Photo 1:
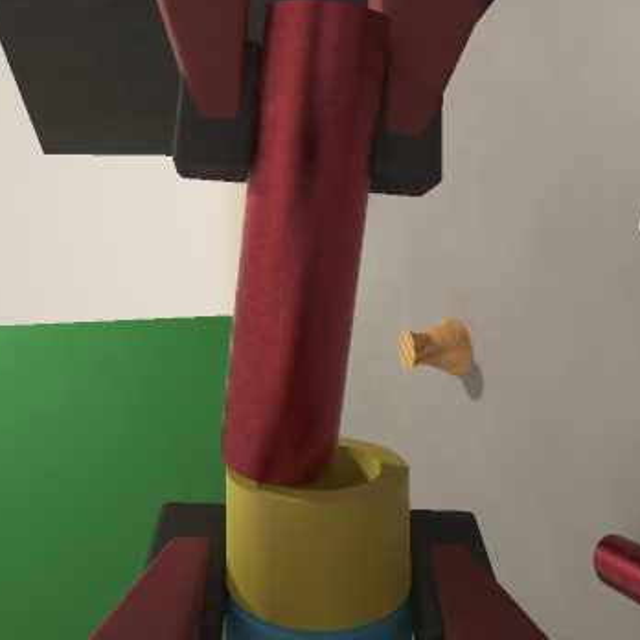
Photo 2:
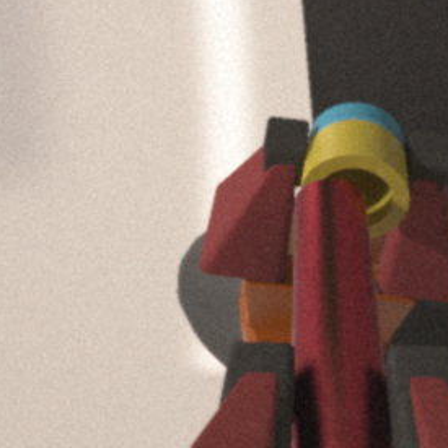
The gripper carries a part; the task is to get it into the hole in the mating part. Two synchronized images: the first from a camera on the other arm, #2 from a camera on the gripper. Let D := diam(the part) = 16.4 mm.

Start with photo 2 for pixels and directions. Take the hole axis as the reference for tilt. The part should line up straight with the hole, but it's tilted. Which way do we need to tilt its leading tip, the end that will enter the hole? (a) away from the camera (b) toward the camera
a
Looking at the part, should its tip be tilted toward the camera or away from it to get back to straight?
away
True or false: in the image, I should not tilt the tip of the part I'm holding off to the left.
True
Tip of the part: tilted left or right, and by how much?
Left by 6°
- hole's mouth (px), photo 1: [317, 464]
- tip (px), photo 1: [277, 453]
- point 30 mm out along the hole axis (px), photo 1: [316, 249]
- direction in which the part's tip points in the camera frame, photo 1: [-0.11, 0.99, 0.08]
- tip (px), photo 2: [329, 202]
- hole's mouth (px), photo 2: [354, 199]
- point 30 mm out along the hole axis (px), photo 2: [351, 309]
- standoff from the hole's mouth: 2 mm
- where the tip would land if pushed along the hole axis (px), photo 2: [330, 197]
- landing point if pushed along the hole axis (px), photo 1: [277, 465]
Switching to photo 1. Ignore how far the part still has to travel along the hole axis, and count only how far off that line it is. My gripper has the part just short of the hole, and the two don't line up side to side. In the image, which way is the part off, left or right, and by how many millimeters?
Left, 6 mm
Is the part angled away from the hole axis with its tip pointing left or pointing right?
left
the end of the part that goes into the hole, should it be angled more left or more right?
right
